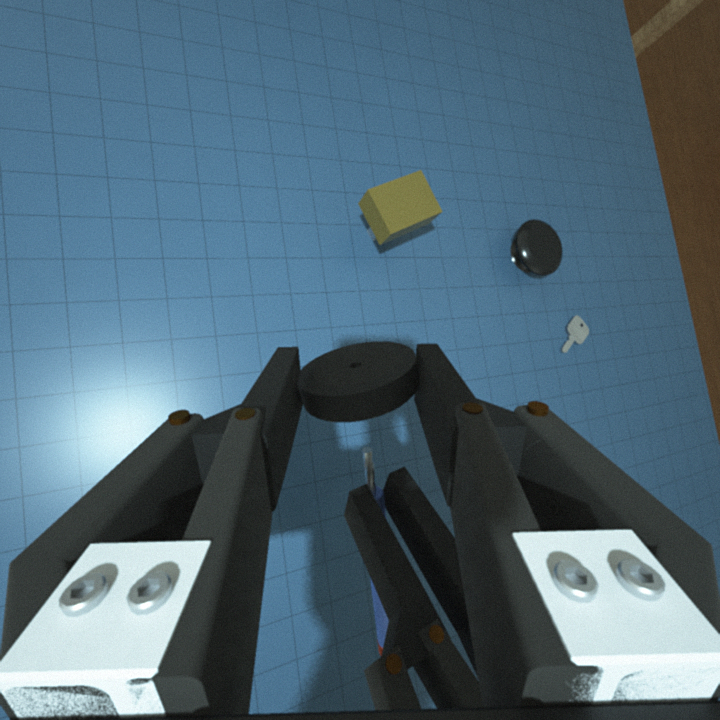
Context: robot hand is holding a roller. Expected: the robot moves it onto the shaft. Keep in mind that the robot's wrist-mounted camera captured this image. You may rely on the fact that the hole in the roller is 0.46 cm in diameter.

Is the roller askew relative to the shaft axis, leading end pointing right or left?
Right
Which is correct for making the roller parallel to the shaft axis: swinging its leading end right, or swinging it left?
Left
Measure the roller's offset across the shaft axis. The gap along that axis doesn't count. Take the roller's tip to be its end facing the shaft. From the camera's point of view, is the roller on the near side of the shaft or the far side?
The near side.
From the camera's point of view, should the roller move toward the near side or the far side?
Toward the far side.
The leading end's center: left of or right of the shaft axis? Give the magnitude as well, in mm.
Right, 0.1 mm
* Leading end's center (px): [361, 390]
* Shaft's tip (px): [367, 450]
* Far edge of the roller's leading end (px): [358, 366]
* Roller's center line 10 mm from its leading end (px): [355, 365]
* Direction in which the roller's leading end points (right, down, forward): [0.20, 0.90, 0.39]
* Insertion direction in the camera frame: [0.10, 0.92, 0.39]
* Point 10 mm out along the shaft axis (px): [365, 428]
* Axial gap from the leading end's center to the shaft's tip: 27.8 mm
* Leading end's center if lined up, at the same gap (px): [360, 387]
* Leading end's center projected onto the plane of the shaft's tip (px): [367, 453]
